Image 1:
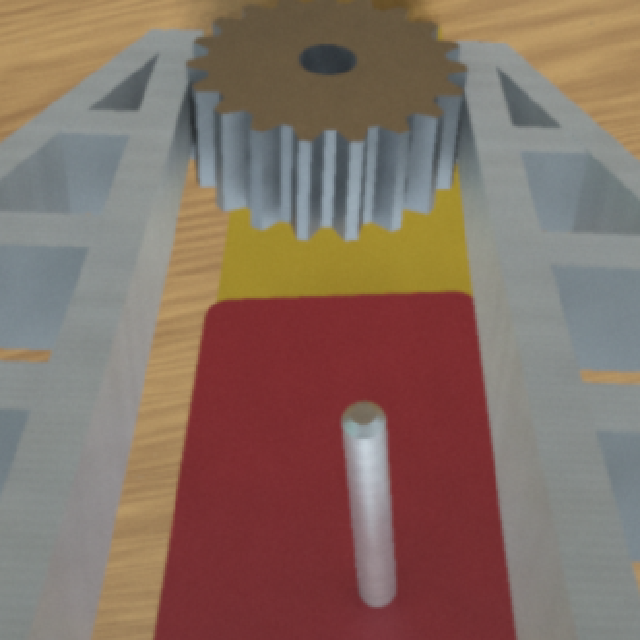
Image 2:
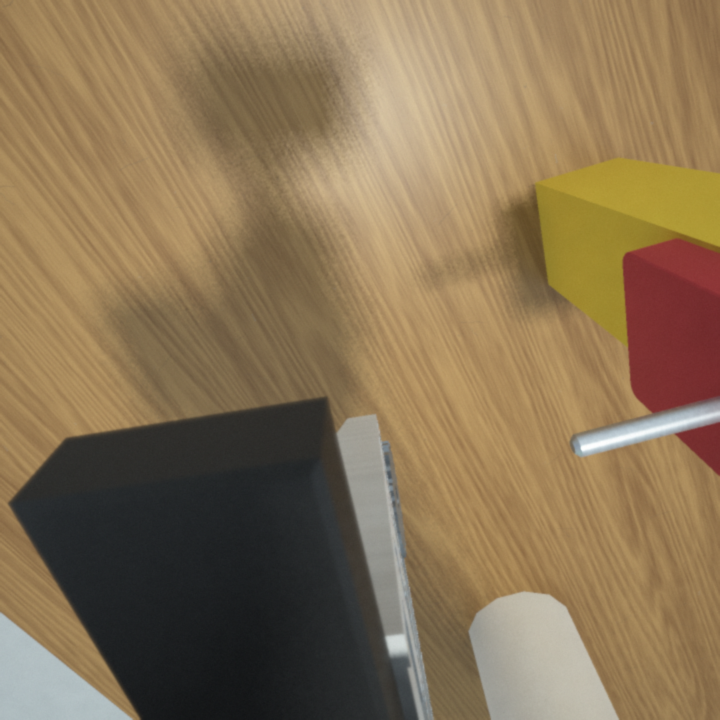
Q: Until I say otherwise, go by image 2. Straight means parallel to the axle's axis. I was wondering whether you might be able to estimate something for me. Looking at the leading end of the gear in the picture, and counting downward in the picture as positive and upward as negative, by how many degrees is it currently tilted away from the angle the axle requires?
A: +6°
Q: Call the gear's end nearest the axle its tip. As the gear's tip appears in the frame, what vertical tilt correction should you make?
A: Tip tilted up
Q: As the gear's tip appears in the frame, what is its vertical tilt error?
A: Tip tilted down
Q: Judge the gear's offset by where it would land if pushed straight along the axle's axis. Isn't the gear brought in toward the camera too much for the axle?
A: No
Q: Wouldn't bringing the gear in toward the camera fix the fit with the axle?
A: Yes
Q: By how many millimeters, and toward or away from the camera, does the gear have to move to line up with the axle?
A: 1.5 mm toward the camera.
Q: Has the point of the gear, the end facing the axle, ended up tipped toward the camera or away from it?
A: Away from it
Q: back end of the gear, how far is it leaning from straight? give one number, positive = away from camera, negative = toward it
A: -2°
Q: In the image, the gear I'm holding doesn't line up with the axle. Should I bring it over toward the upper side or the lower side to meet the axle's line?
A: upper
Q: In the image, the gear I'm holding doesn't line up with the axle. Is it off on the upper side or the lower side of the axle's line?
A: lower
